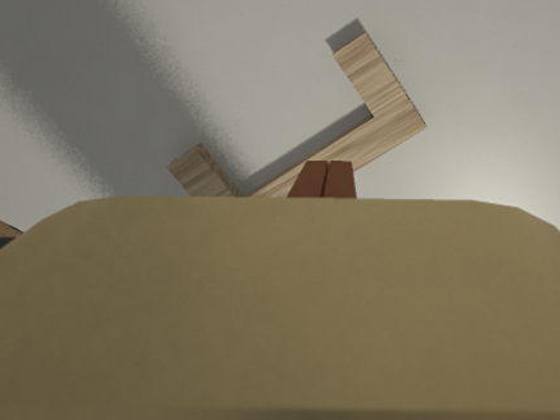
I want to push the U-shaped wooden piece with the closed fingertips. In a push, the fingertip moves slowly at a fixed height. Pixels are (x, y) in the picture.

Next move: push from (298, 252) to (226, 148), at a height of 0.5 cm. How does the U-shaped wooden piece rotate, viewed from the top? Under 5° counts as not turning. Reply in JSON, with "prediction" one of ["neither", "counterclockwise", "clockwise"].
{"prediction": "clockwise"}
